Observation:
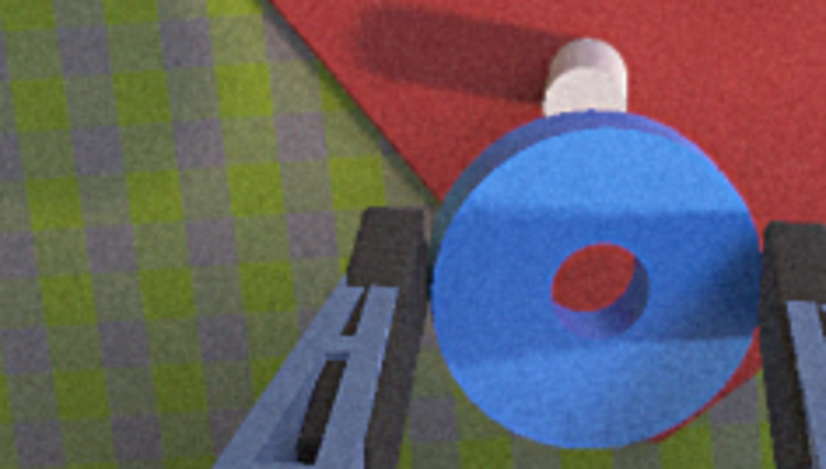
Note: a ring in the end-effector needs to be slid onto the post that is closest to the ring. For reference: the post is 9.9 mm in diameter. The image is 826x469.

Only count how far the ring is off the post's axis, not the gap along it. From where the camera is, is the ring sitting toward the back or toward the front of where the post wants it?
back
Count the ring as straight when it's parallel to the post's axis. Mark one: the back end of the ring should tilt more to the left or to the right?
left
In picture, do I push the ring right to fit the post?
No
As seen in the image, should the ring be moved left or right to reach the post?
Left
